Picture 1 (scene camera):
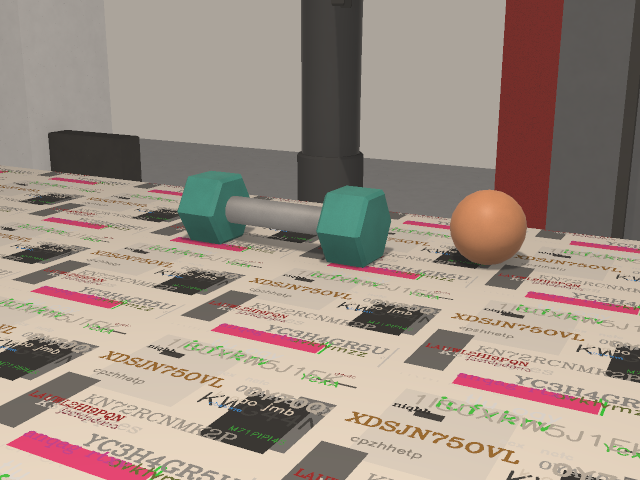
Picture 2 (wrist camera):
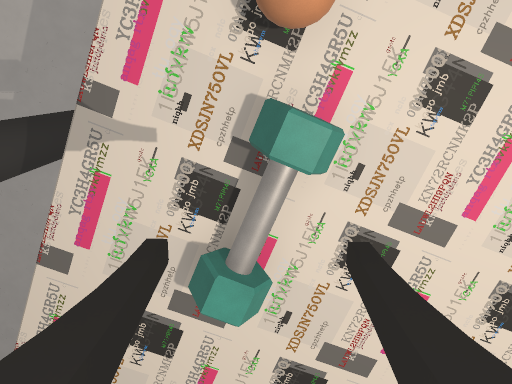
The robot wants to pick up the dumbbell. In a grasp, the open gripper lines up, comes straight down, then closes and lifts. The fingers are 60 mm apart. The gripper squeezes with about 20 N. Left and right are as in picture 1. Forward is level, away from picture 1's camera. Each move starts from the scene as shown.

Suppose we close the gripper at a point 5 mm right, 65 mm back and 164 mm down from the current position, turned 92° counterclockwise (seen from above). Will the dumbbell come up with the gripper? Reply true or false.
false

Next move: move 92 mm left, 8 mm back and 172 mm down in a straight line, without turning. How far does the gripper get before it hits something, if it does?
About 181 mm

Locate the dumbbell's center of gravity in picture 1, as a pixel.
[281, 215]

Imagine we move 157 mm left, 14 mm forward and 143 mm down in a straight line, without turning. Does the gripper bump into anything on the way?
No.

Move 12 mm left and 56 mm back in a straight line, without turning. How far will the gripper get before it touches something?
All the way
